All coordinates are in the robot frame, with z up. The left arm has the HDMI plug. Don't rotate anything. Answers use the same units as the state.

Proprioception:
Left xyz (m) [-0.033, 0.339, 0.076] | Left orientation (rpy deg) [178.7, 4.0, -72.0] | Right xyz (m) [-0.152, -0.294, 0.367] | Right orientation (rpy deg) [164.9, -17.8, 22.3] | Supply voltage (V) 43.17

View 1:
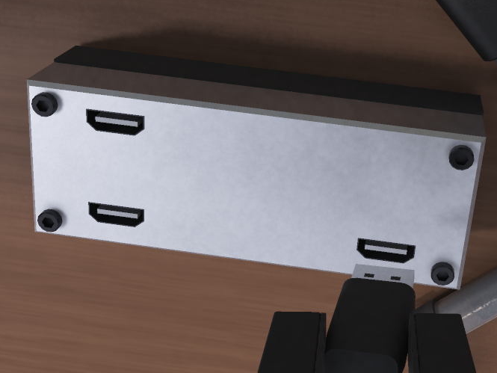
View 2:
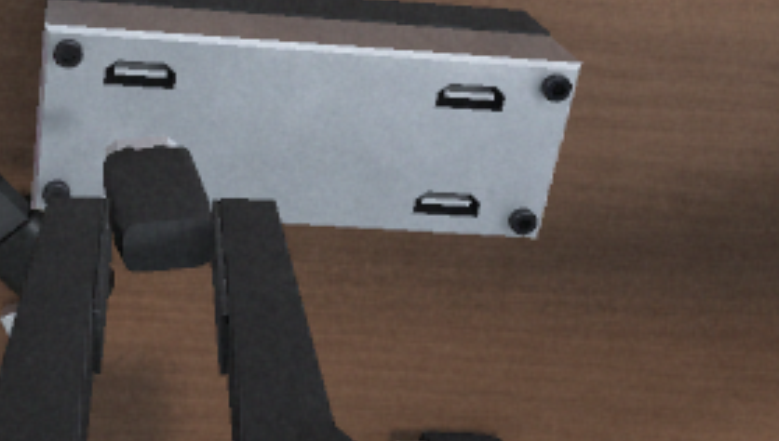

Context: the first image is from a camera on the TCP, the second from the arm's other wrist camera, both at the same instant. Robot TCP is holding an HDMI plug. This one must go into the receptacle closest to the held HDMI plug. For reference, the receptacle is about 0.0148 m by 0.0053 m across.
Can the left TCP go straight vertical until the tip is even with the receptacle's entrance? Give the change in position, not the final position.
[0.000, 0.000, -0.020]

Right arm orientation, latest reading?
[164.9, -17.8, 22.3]
